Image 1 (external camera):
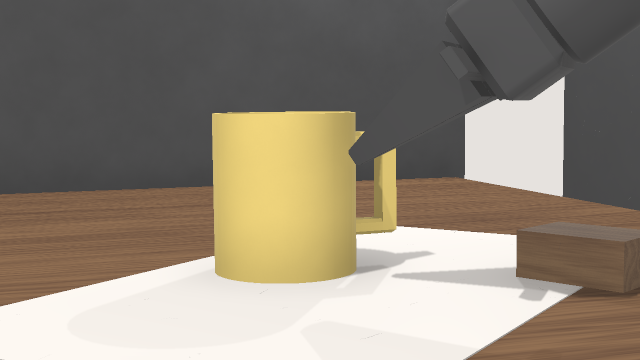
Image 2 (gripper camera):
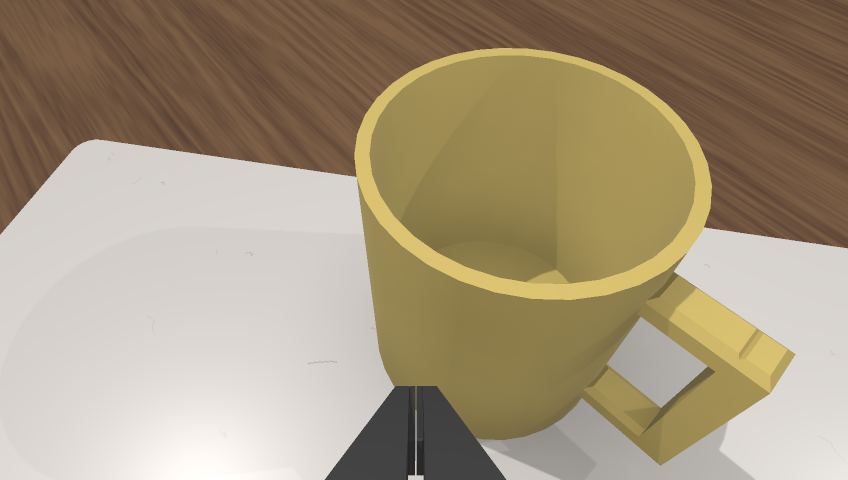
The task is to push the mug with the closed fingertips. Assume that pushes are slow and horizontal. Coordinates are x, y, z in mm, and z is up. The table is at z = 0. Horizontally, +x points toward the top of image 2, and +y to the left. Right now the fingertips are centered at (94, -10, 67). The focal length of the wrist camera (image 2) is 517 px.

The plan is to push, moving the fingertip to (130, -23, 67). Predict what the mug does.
It slides, and turns clockwise by about 10° (seen from above).

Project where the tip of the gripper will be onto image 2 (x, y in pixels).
(469, 260)

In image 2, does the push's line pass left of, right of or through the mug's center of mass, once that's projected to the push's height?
Left of it
